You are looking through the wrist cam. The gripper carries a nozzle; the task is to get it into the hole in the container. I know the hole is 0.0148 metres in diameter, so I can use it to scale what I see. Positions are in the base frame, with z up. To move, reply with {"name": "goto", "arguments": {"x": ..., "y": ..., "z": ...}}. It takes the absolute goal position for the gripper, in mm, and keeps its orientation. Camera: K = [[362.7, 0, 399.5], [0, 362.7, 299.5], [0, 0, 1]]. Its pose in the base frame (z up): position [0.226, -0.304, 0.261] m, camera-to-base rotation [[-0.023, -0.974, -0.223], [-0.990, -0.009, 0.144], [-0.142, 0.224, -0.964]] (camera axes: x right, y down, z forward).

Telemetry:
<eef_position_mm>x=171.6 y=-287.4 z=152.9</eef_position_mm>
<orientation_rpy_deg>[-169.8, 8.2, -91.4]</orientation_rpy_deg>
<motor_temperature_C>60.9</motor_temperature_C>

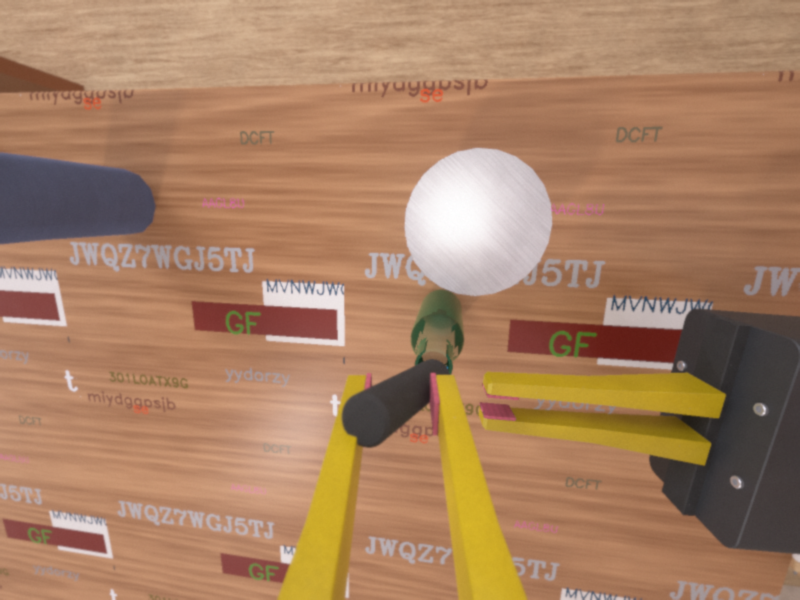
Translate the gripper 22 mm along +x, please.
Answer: {"name": "goto", "arguments": {"x": 193.6, "y": -287.4, "z": 152.9}}
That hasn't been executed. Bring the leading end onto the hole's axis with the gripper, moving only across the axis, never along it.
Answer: {"name": "goto", "arguments": {"x": 170.0, "y": -281.5, "z": 152.9}}
